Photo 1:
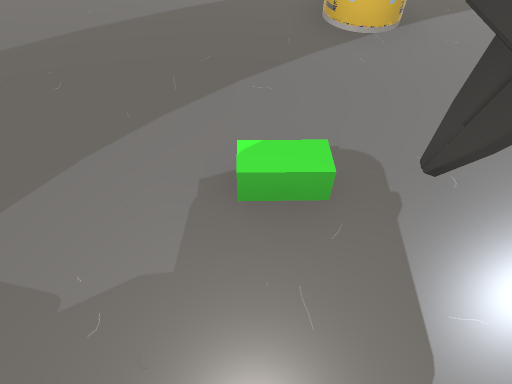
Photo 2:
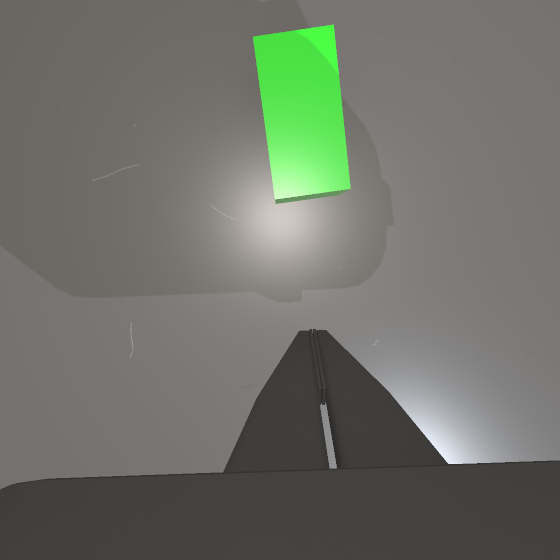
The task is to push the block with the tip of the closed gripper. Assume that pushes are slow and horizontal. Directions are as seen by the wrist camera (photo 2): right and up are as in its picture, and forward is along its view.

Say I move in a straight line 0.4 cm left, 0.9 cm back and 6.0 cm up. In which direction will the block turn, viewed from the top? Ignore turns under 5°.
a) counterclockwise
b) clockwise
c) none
c
